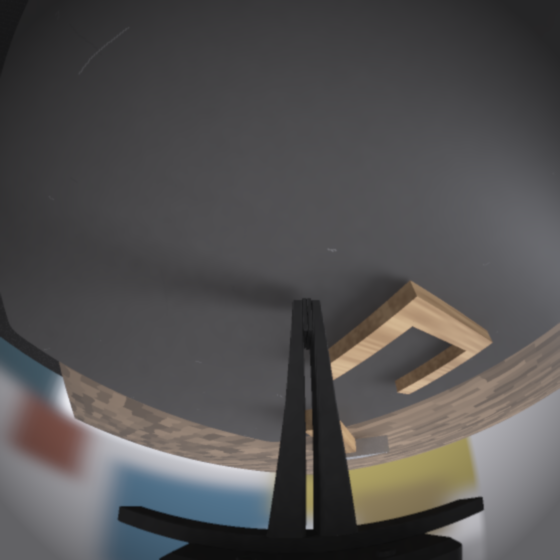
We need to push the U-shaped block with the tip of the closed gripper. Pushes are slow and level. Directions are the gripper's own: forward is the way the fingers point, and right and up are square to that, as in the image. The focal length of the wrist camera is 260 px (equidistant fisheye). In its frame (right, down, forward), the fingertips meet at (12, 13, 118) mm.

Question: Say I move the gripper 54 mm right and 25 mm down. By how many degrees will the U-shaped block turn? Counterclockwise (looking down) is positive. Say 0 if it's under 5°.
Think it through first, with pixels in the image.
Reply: The push goes from (305, 309) to (396, 337).
In the image, it goes mostly right.
The center of mass is at (422, 346).
The push's line passes through the center of mass.
Pushing right, through the center of mass, slides it with almost no turn.
Answer: 0

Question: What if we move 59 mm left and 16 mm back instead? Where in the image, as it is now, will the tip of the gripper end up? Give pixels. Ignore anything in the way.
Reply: (172, 332)

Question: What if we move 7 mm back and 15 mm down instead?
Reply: (303, 338)
